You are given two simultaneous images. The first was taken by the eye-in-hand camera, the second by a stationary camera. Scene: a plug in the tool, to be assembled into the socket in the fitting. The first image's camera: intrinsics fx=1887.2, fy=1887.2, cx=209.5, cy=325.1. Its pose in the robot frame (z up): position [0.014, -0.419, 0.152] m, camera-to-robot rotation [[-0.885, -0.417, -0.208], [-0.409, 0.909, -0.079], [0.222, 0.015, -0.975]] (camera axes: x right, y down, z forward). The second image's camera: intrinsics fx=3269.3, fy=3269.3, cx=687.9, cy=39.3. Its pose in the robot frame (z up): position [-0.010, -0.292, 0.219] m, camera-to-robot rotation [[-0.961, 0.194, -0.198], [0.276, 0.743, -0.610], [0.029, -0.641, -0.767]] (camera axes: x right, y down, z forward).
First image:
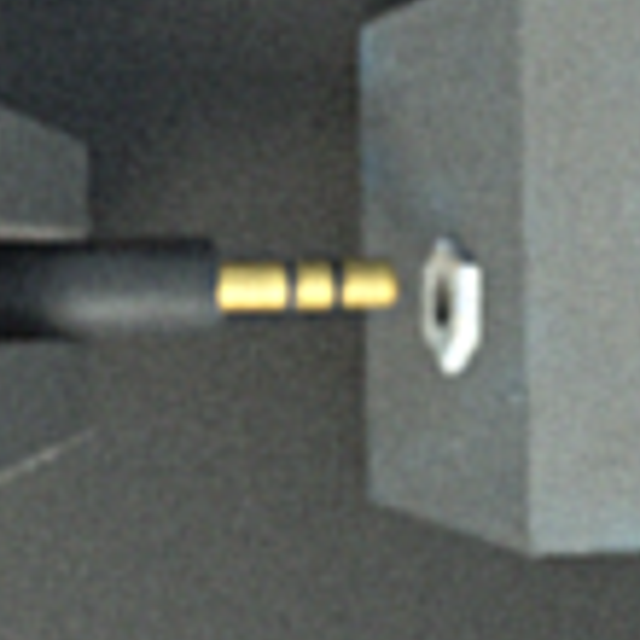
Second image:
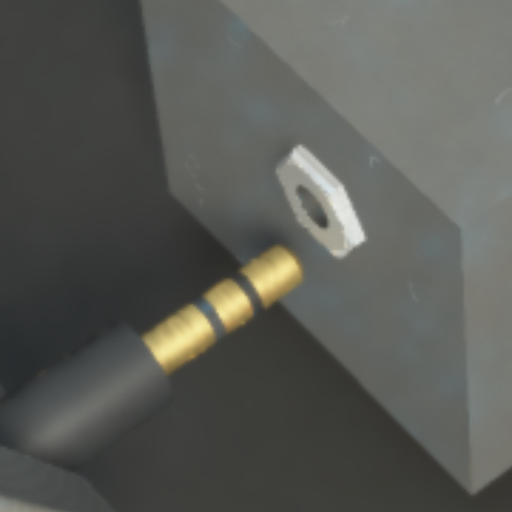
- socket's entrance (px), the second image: [312, 206]
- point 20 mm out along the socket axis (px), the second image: [91, 354]
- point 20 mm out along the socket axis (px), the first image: [166, 309]
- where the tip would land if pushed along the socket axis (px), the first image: [408, 281]
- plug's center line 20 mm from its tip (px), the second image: [76, 408]
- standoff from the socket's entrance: 1.2 mm
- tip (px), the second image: [293, 260]
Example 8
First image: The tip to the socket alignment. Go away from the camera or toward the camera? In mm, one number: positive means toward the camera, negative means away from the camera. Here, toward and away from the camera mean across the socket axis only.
7.2
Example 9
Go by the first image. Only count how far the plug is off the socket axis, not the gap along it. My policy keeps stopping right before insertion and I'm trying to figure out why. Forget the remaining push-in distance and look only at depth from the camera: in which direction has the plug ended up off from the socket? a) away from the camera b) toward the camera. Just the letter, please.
a
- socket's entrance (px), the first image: [441, 302]
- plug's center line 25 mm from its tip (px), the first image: [61, 289]
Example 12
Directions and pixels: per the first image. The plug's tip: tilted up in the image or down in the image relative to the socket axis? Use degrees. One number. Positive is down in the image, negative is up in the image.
0
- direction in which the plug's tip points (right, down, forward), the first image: [0.98, -0.03, 0.21]
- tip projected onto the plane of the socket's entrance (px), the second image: [306, 252]
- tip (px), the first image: [393, 282]
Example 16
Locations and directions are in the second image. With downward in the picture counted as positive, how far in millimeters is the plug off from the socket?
+2.5 mm
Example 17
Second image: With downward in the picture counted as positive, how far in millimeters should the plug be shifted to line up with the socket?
-2.5 mm
